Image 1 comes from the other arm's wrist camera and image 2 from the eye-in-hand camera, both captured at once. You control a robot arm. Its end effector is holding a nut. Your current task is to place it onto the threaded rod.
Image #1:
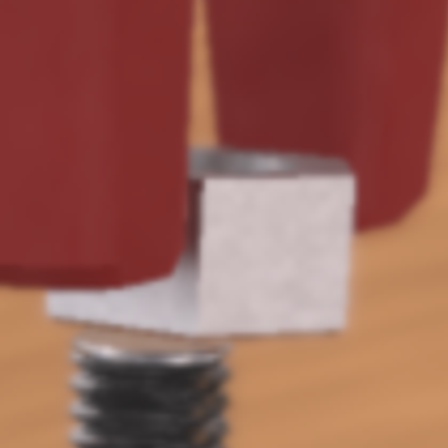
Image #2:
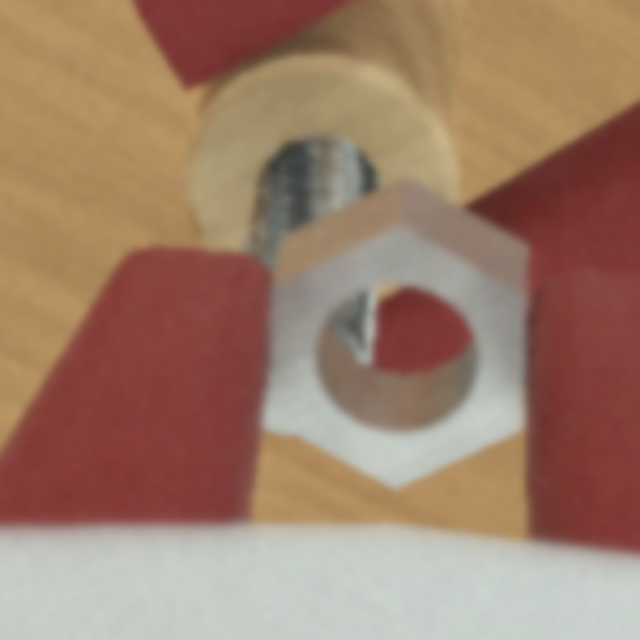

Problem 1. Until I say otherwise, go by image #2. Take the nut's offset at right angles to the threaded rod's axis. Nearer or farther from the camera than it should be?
nearer
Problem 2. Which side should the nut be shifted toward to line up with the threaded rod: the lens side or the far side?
the far side
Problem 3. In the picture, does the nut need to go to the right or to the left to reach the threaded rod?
It needs to go to the left.
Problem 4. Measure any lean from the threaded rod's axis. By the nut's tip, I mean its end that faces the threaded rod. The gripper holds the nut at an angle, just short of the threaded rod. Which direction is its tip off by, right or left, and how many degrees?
Right, 2 degrees
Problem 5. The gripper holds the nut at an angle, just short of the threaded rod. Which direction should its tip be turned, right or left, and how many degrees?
Left, 2 degrees
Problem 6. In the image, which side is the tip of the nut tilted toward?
Right
